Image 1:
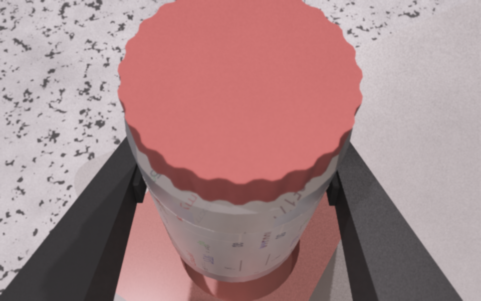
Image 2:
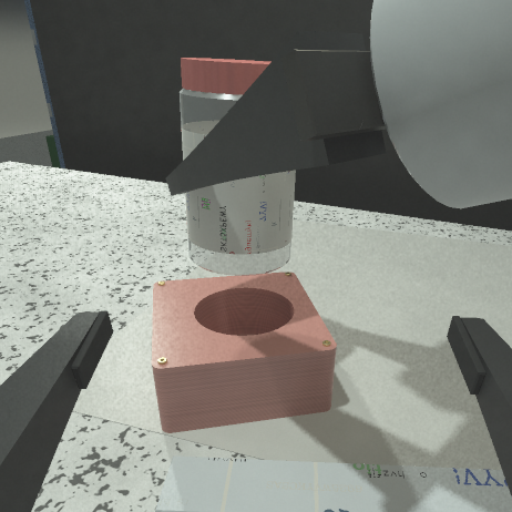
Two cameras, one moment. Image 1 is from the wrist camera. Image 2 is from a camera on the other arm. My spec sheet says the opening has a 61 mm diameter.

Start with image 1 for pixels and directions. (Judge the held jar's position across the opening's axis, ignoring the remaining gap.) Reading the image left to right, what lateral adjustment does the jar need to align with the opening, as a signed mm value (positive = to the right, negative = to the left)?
+2 mm

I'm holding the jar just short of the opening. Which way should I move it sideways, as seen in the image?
Right.
